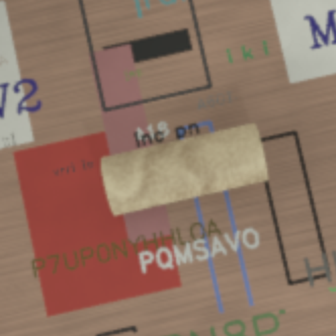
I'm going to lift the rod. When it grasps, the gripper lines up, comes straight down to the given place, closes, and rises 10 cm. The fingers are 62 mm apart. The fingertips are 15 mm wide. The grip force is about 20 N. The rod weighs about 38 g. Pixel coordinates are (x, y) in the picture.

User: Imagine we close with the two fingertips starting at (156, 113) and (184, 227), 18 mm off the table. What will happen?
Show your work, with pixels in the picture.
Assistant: Way in: clear.
The fingers overlap it by 13 mm from their tips.
Width at the pads: 30 mm
Once gripped, the pads press on it about 15° from head-on.
Weight: about 38 g
Center of mass: (184, 169), 8 mm horizontally from the middle of where it's gripped
The pads can hold that.
Answer: It's held firmly, and lifts cleanly.
